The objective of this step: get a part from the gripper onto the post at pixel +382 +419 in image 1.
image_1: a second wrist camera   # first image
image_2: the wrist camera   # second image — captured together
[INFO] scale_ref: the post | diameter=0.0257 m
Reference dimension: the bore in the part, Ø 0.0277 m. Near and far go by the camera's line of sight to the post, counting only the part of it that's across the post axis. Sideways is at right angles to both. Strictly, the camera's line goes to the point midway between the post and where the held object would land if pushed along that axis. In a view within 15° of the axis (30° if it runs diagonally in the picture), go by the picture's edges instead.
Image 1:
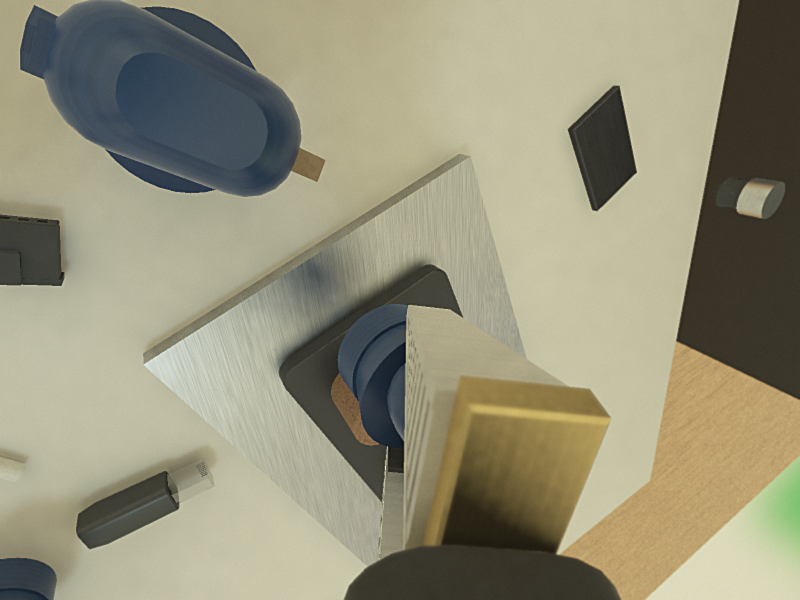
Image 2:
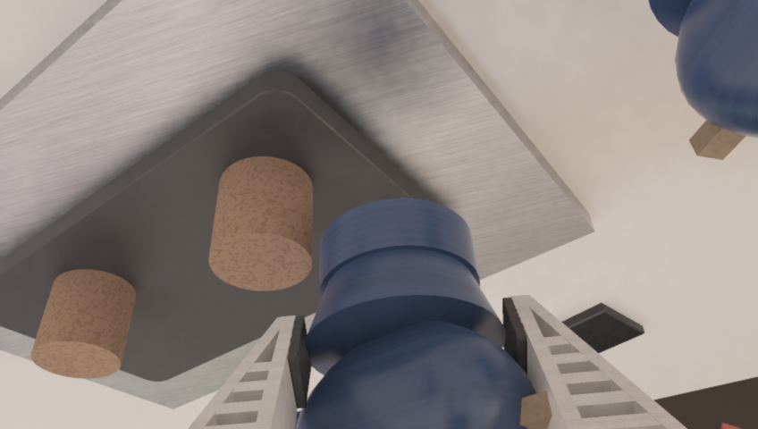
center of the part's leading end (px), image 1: x=384, y=349
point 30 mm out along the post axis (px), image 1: x=420, y=471
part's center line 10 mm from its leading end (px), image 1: x=397, y=363
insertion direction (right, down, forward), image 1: [-0.48, -0.40, 0.78]
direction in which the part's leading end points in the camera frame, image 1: [-0.48, -0.41, 0.78]
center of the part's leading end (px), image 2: x=395, y=246
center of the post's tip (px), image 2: x=261, y=263
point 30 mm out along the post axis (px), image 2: x=252, y=375
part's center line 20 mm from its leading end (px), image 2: x=402, y=318
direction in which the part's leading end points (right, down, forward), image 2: [-0.05, -0.78, 0.62]
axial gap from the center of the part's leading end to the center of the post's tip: 2 mm
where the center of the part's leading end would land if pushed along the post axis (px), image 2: x=395, y=241
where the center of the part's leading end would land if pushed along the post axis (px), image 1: x=382, y=347
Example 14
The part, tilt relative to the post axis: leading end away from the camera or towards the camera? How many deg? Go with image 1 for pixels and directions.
0°
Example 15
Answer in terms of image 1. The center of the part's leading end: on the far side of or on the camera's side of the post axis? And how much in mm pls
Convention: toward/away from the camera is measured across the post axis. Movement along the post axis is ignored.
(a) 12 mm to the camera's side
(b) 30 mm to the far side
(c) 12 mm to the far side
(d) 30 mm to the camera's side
d
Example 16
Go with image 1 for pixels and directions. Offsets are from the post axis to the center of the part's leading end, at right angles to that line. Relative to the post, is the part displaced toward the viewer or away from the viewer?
Toward the viewer
